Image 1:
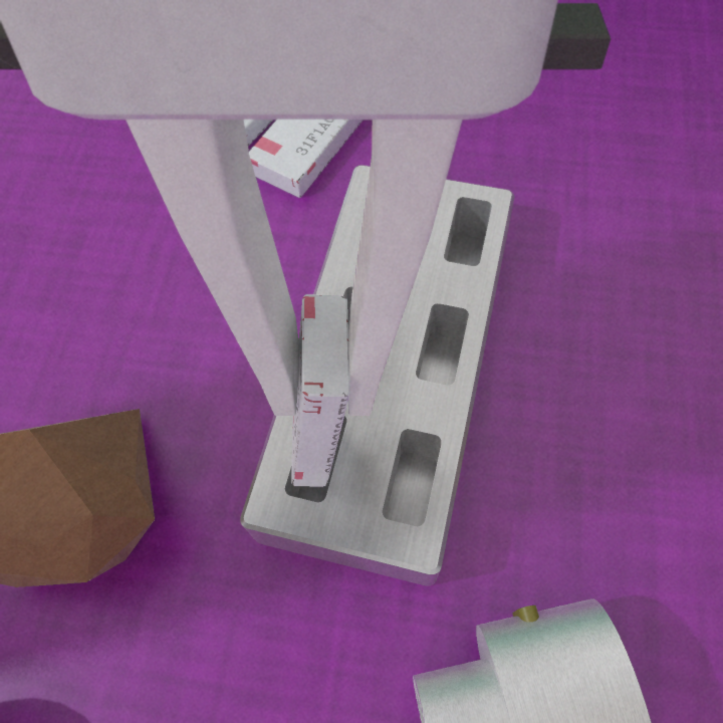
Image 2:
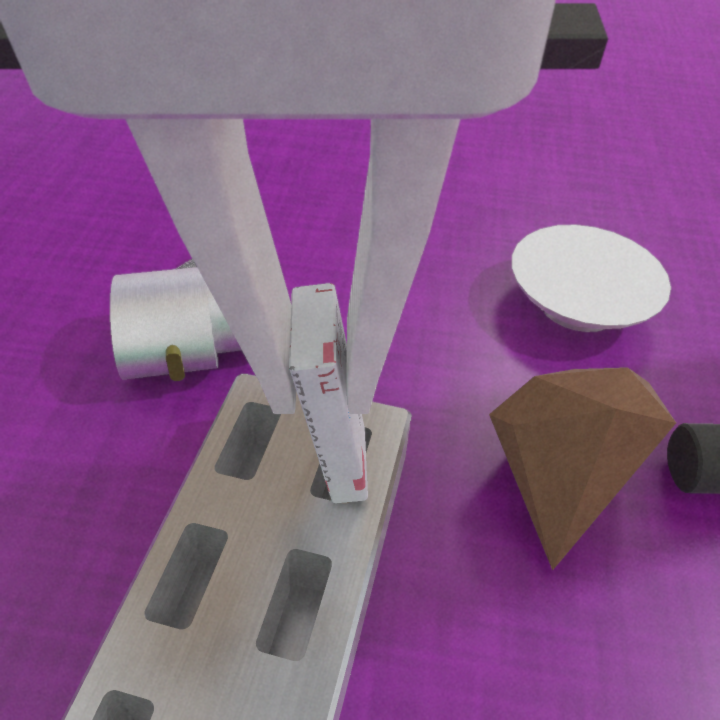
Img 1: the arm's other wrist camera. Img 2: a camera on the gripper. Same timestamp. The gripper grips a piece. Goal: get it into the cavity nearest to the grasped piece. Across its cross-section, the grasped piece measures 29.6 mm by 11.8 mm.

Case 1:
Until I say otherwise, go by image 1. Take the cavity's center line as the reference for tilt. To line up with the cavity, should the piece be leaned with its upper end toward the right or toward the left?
Its upper end should be leaned toward the left.
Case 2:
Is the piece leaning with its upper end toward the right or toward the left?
Its upper end is leaning toward the right.
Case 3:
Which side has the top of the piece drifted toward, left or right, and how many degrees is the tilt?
Right, 10°
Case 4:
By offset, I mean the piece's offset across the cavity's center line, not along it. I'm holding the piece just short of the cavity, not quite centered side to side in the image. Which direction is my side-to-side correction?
Rightward.
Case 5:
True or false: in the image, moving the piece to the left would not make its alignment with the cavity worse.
False
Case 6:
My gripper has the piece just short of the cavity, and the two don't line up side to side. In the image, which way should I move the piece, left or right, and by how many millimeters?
Right, 1.3 mm
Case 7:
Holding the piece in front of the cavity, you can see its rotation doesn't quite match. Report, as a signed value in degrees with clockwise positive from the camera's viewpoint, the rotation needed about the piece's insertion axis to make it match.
+16 degrees
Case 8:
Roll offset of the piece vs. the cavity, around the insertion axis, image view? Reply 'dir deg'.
ccw 16
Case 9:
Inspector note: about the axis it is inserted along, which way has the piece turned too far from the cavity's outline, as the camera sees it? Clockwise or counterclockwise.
counterclockwise
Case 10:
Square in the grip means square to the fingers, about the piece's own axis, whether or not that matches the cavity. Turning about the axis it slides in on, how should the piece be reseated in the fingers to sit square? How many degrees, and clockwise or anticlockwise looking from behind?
2 degrees clockwise
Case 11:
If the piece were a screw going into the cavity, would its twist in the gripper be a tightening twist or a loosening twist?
It would be a loosening twist of 2 degrees.
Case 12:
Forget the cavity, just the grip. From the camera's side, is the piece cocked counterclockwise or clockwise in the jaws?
counterclockwise
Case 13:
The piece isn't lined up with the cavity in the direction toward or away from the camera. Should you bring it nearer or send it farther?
Nearer
